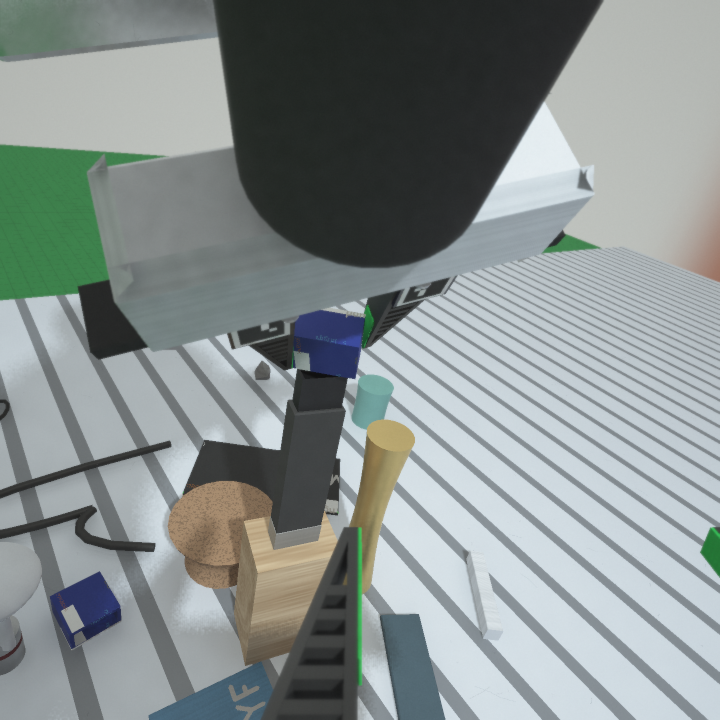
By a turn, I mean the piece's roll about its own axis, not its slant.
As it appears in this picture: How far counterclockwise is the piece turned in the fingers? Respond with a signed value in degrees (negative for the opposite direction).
-30

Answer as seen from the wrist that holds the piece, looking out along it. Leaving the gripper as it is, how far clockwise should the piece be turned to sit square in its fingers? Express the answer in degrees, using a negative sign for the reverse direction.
-30

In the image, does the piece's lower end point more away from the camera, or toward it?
away

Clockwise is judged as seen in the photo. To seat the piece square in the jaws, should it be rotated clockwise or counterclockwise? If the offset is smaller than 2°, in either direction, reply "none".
counterclockwise
